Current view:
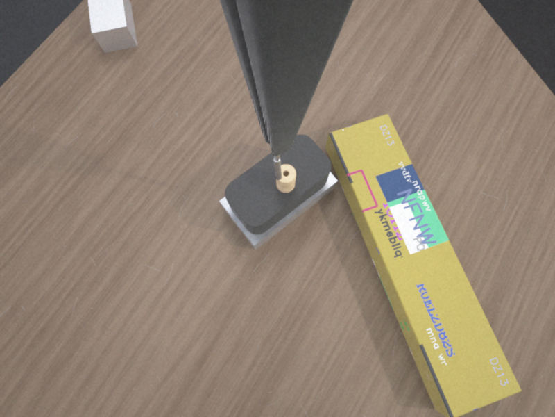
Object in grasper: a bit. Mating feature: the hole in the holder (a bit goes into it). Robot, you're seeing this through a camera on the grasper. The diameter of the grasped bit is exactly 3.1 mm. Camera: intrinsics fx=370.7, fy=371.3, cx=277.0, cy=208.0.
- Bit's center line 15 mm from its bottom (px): (277, 165)
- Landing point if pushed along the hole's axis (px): (279, 184)
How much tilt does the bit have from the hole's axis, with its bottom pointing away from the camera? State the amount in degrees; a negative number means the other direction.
-2.3
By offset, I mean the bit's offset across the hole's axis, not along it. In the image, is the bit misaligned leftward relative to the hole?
Yes
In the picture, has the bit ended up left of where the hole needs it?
Yes
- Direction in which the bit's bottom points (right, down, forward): [0.04, 0.31, 0.95]
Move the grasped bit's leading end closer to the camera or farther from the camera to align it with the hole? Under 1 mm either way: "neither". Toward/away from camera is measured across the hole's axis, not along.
Farther
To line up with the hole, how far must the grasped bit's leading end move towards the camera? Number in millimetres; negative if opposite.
-6.6
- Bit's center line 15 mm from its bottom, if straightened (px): (278, 166)
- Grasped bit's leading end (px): (278, 177)
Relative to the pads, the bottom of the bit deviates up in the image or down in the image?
Down
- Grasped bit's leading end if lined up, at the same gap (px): (286, 165)
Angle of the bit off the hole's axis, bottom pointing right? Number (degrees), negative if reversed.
1.8
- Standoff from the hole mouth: 11.0 mm
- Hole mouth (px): (285, 173)
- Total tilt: 2.9°
